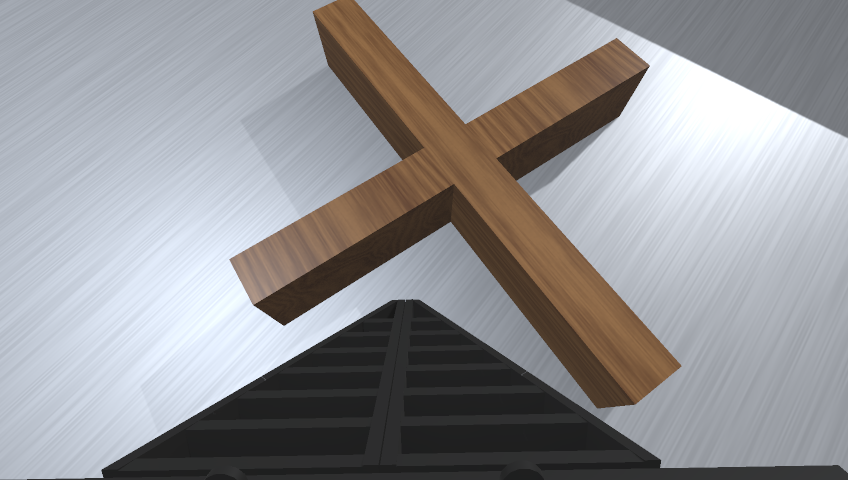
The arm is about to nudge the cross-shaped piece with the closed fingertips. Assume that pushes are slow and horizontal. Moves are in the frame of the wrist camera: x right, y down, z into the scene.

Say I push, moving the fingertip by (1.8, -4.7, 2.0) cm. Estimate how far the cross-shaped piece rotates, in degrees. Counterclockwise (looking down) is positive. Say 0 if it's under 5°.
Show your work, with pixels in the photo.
The push goes from (406, 313) to (463, 162).
In the photo, it goes mostly up.
The center of mass is at (457, 175).
The push's line passes through the center of mass.
Pushing up, through the center of mass, slides it with almost no turn.
Answer: 0

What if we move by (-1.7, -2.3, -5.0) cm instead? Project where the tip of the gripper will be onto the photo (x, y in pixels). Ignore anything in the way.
(295, 228)

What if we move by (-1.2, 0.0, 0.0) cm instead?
(363, 313)
